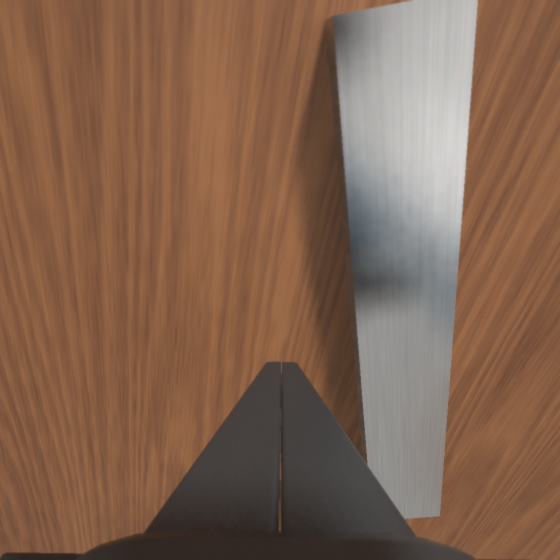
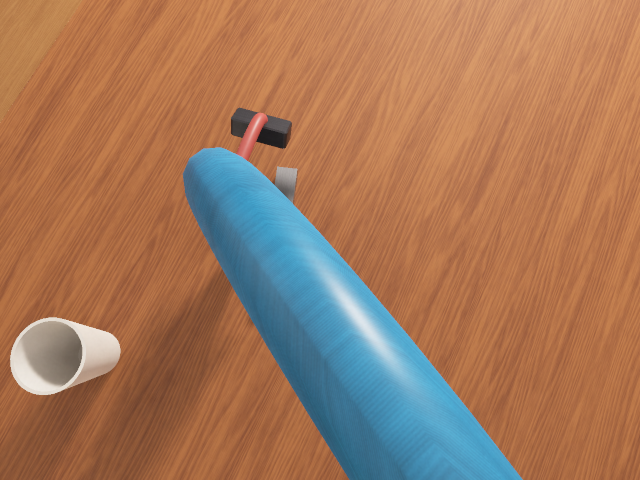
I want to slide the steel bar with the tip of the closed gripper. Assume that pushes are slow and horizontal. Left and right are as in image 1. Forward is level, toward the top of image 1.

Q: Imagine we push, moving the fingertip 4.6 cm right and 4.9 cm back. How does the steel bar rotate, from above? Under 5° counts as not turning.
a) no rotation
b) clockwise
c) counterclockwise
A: c

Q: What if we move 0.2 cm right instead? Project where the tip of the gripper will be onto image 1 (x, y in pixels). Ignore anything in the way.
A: (287, 366)

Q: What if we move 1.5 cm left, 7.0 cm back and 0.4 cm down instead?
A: (246, 485)

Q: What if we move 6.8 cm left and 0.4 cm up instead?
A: (63, 374)

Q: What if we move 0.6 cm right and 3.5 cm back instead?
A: (298, 438)

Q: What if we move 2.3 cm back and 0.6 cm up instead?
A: (281, 430)
